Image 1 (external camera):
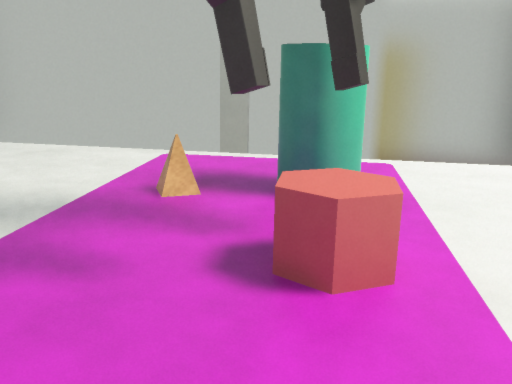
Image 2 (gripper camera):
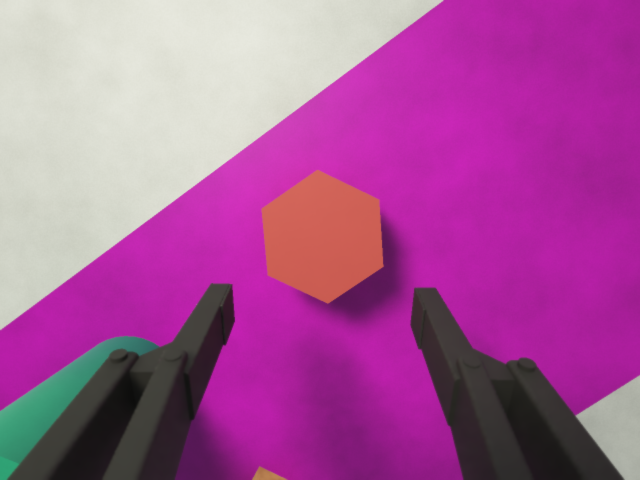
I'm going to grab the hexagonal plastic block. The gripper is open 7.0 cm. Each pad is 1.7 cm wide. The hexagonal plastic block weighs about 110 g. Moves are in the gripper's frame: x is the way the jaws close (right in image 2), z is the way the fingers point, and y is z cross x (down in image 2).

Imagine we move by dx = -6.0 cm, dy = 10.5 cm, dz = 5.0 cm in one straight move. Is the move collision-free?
No

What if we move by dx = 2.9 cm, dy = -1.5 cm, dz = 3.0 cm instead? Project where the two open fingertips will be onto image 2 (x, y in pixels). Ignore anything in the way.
[310, 239] and [467, 242]
